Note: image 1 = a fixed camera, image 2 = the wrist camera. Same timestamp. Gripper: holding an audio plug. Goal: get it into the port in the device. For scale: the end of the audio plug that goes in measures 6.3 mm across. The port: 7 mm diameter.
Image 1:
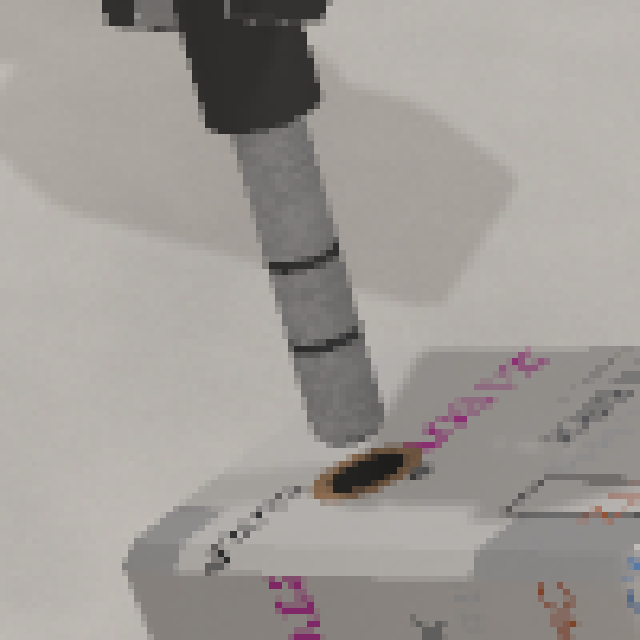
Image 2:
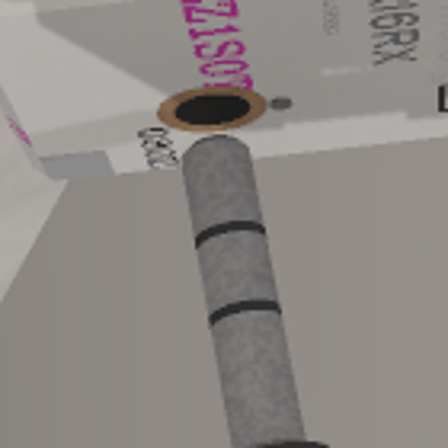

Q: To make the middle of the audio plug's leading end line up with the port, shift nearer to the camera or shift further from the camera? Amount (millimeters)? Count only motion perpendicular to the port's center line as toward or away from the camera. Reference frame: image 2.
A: 0.0 mm
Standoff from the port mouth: 3.6 mm
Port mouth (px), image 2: (212, 109)
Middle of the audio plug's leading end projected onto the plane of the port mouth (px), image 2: (210, 109)
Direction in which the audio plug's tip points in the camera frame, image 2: [-0.17, -0.91, 0.38]
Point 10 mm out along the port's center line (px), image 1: (327, 367)
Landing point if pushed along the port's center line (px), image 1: (365, 472)
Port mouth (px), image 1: (367, 472)
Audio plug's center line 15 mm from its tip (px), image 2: (241, 297)
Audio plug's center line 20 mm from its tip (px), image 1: (293, 219)
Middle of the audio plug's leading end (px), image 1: (351, 434)
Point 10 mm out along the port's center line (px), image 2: (221, 211)
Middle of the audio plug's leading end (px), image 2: (213, 146)

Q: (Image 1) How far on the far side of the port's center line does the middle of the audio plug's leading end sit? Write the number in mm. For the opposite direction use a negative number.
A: 0.2
